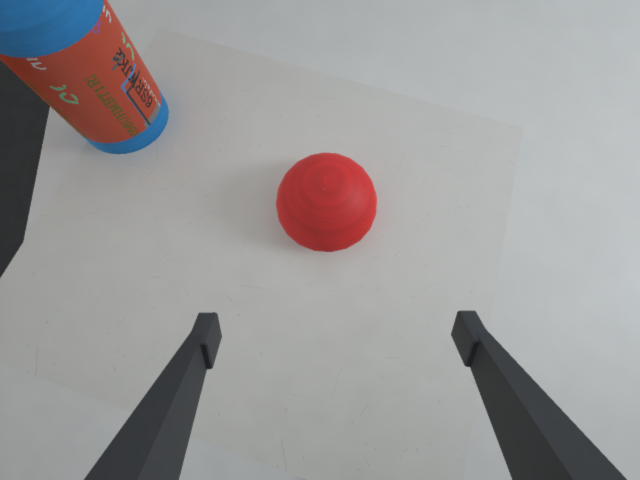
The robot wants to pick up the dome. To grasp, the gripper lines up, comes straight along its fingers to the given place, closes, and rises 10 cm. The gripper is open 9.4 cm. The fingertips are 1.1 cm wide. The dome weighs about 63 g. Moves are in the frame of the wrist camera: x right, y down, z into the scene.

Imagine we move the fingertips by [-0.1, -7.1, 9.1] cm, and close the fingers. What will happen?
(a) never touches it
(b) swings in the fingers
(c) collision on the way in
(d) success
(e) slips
e
